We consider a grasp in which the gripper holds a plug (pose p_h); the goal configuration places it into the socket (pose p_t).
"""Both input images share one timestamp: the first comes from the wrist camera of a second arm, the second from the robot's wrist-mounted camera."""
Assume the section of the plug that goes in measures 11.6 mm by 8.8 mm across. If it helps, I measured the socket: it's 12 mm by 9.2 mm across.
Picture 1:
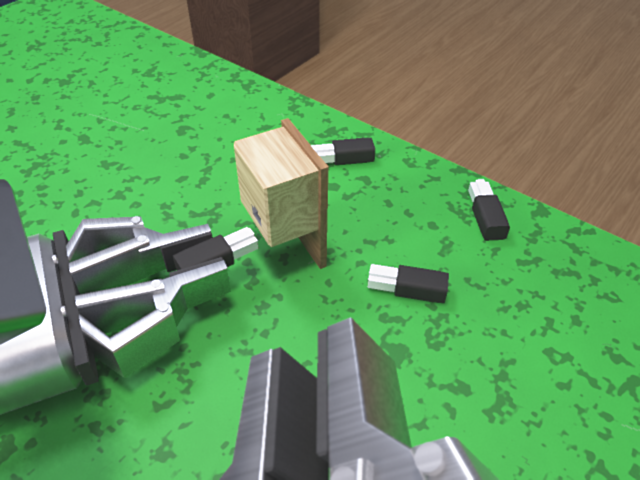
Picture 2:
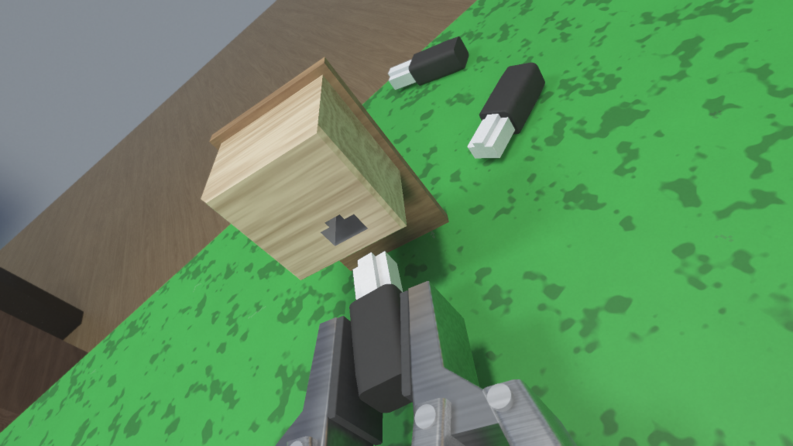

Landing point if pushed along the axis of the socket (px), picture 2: (374, 257)
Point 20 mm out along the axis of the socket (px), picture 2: (343, 283)
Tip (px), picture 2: (374, 265)

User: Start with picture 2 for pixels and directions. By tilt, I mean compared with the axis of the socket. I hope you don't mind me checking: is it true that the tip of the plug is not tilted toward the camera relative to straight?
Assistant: Yes
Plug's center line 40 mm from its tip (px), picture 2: (393, 384)
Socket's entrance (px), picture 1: (256, 215)

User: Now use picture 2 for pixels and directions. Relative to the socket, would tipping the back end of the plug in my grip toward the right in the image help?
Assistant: No

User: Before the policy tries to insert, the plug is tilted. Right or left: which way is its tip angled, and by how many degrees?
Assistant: Left, 4 degrees
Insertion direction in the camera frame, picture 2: [-0.06, -0.67, 0.74]
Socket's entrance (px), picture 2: (344, 230)
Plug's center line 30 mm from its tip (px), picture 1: (202, 260)
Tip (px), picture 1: (252, 237)
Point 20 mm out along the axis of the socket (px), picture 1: (220, 228)
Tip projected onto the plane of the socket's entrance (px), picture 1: (259, 235)

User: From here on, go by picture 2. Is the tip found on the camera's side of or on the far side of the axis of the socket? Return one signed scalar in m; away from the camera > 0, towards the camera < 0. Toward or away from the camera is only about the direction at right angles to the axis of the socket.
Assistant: +0.0114

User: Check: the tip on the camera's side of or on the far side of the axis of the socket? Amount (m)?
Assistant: Far side, 0.0114 m

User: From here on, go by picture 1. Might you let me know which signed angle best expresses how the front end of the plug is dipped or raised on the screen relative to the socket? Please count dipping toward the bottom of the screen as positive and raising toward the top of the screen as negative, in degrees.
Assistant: -4°

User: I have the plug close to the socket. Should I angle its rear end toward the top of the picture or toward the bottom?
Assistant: Top

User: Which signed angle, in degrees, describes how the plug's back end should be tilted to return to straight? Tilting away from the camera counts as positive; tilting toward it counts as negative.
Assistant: +3°
